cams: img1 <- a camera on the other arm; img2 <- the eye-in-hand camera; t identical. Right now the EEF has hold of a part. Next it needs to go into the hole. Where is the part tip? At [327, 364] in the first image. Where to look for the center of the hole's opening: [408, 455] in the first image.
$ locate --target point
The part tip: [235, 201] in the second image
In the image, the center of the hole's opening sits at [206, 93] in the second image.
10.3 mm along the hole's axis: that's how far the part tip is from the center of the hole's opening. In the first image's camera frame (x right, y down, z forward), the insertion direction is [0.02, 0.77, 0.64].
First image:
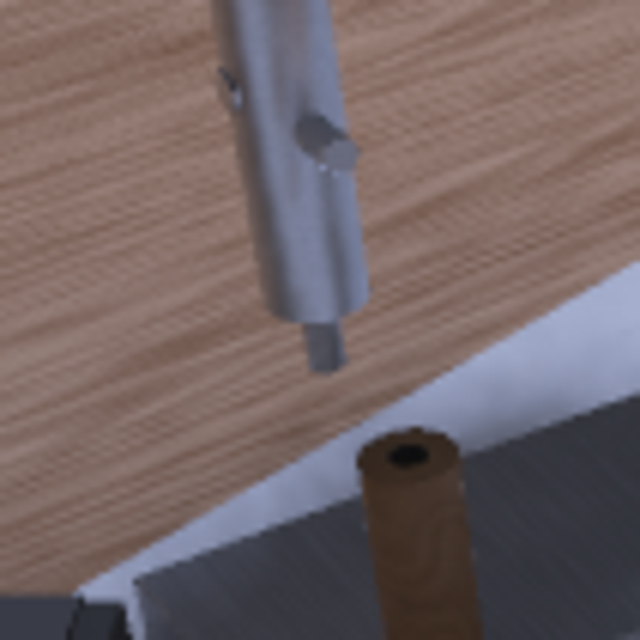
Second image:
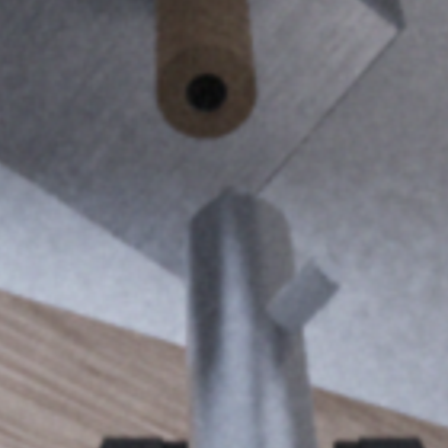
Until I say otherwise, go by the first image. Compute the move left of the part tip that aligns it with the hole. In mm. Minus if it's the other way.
-6
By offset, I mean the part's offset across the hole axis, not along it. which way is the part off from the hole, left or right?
left
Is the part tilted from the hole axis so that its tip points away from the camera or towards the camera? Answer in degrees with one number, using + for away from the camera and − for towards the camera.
0
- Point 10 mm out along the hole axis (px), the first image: [395, 362]
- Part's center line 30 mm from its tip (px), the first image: [277, 51]
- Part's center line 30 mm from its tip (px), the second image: [248, 396]
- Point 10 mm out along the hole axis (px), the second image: [208, 144]
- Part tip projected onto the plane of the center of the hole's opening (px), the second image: [231, 146]
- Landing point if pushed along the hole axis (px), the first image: [342, 460]
